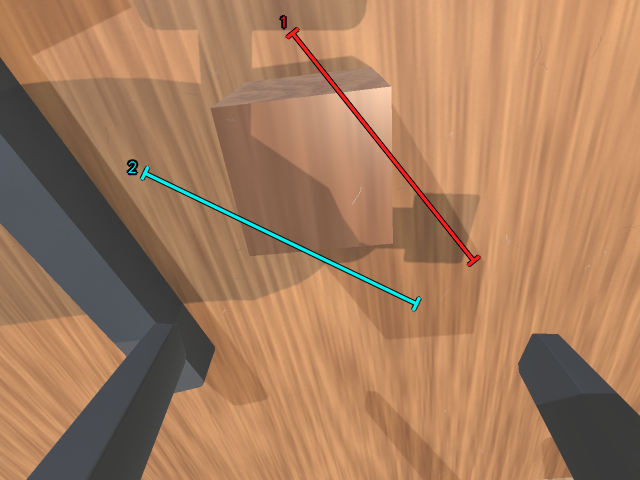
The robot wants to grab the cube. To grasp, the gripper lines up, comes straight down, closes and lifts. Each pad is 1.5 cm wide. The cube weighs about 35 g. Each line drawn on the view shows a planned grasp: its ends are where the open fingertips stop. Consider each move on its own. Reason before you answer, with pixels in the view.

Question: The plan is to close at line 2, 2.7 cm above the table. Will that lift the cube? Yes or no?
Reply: Open fingertips: (144, 173) and (416, 303)
Way in: clear.
The fingers overlap it by 1.2 cm from their tips.
They meet a corner or a slope.
That's too steep for friction to hold.
Answer: No

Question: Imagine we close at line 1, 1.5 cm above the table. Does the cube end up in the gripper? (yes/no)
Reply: Open fingertips: (292, 33) and (473, 260)
Way in: clear.
The fingers overlap it by 2.4 cm from their tips.
They meet a corner or a slope.
That's too steep for friction to hold.
Answer: no
